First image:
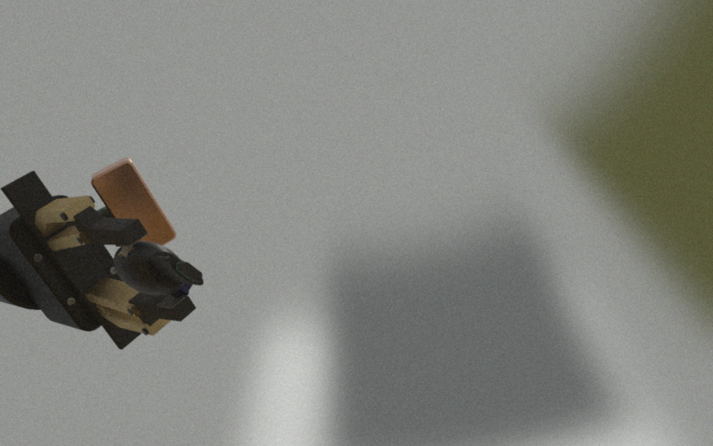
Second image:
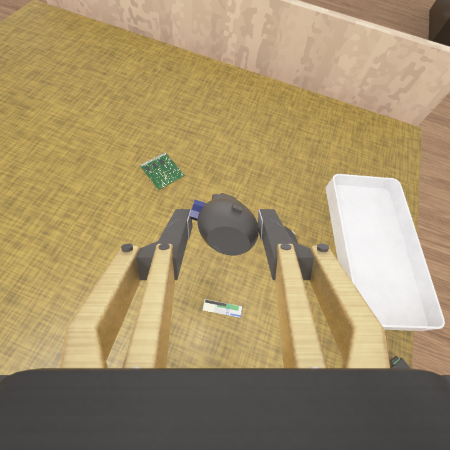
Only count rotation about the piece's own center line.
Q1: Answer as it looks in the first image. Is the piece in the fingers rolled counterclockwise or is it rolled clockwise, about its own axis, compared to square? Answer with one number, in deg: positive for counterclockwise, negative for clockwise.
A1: +19.9
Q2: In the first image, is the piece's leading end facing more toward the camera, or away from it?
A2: toward
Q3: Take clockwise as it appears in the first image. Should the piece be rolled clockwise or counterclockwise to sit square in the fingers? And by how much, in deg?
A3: clockwise, 19.9°
